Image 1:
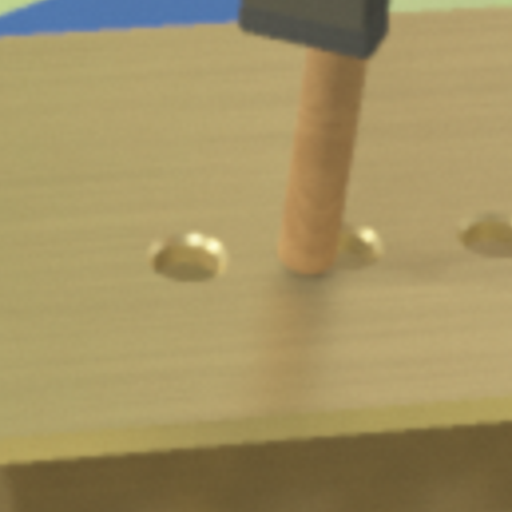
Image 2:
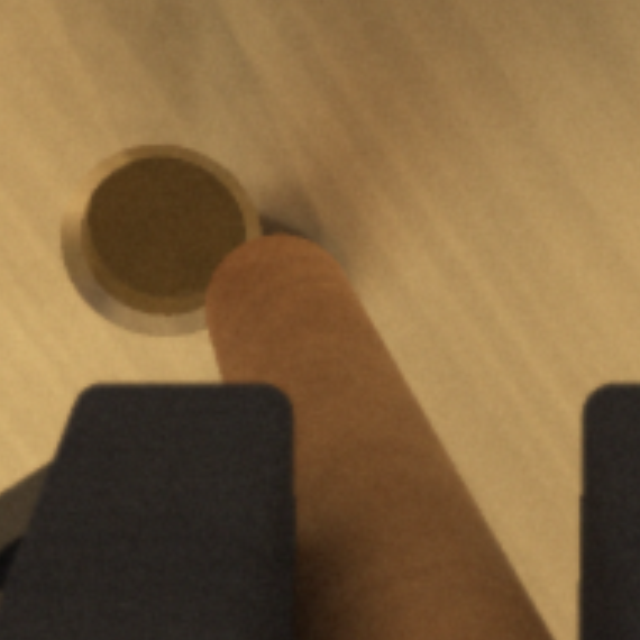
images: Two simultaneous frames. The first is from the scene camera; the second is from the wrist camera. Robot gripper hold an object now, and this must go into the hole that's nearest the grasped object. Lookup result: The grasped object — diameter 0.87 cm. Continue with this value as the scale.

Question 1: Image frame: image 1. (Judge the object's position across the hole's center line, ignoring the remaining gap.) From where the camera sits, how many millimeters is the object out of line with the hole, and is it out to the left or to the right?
5.1 mm, to the left
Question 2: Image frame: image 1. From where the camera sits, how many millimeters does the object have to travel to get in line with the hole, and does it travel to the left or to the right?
5.1 mm, to the right
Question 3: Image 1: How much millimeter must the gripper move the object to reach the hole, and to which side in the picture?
5.1 mm to the right
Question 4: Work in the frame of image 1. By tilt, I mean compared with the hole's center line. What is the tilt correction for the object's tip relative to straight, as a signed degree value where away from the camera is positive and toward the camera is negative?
-9.9°
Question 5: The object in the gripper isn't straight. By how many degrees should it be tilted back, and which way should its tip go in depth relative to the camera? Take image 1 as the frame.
9.9°, tip toward the camera
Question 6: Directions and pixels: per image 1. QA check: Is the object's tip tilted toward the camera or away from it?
The tip is tilted 9.9° away from the camera.
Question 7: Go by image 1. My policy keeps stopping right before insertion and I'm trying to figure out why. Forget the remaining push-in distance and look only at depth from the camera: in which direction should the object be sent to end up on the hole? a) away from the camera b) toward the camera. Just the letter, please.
a
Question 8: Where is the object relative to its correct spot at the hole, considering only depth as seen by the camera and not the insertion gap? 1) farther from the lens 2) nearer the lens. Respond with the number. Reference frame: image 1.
2
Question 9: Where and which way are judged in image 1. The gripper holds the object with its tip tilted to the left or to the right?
The tip is tilted to the left.
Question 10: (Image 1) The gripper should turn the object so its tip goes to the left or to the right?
So the tip goes to the right.
